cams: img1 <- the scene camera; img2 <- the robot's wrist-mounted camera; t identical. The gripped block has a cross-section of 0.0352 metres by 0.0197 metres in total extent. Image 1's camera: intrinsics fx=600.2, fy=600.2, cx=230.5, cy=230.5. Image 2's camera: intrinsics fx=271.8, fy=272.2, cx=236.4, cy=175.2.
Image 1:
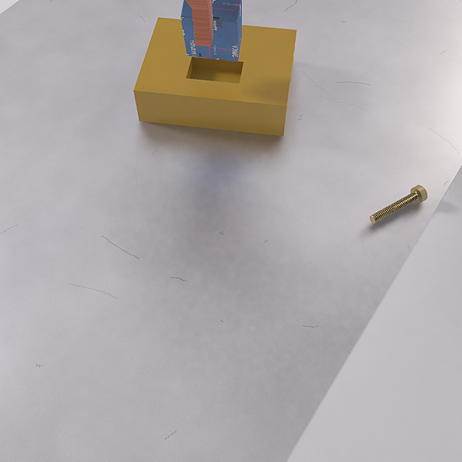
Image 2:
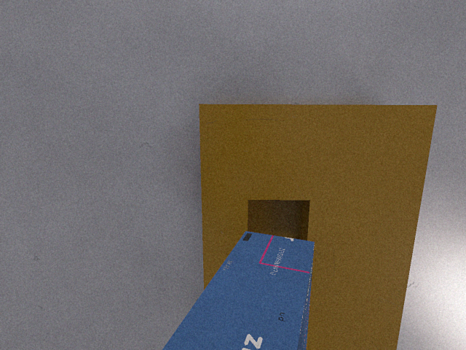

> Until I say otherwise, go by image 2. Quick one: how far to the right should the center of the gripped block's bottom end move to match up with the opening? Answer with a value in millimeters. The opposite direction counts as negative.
3

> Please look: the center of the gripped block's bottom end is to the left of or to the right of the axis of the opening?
Left

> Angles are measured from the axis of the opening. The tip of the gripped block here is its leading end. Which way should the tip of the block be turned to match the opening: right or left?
Left

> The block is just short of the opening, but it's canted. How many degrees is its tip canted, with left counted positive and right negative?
-19°
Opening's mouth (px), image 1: (215,69)
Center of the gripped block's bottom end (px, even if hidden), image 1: (214,46)
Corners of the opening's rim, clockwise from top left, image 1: (191,56), (243,61), (239,83), (185,78)
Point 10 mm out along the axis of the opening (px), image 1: (214,59)
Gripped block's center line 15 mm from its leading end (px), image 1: (213,34)
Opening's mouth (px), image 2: (277,247)
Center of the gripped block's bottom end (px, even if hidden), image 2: (277,287)
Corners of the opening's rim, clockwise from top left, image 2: (248,199), (310,200), (303,290), (246,290)
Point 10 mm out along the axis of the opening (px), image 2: (281,261)
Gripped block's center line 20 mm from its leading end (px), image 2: (260,340)
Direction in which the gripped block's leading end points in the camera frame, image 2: [0.33, -0.25, 0.91]
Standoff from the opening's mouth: 24 mm
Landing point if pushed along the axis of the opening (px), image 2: (268,249)
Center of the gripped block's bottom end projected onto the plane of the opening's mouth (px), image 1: (215,73)
